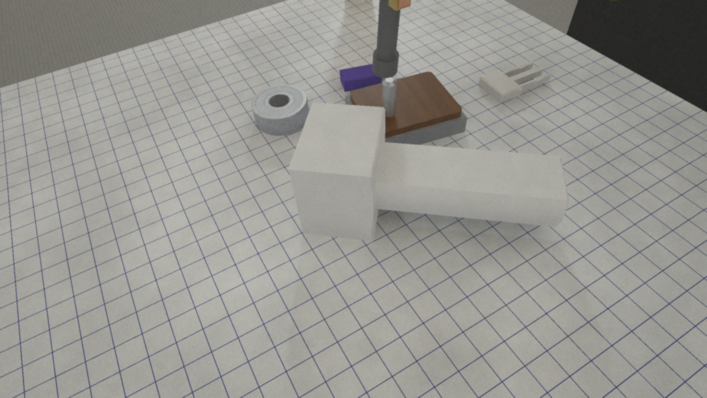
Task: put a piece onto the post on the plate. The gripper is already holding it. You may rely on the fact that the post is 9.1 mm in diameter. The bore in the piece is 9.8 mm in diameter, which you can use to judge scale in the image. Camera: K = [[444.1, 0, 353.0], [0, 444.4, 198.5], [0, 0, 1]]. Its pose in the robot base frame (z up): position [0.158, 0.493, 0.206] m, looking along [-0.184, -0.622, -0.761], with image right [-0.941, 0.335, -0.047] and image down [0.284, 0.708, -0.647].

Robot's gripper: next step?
Swing the piece's top 3° left and 5° away from the camera, pivoting on its bottom. Shift the piece 3.0 mm right and 2.1 mm away from the camera. Then guide it straight on.
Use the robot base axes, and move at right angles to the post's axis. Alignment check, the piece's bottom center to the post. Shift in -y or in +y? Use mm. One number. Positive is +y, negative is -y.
-0.8
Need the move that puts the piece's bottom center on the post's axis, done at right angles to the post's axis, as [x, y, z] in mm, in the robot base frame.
[-3.6, -0.8, 0.0]
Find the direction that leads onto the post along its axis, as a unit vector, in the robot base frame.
[0.00, 0.00, -1.00]
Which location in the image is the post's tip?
(389,79)
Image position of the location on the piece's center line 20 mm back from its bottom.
(387,41)
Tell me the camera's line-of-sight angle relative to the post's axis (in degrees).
55°
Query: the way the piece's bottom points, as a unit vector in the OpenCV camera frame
[-0.01, 0.57, 0.82]
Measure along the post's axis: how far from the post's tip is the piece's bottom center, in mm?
8.2 mm
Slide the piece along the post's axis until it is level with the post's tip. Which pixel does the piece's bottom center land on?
(384,81)
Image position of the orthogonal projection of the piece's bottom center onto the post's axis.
(389,68)
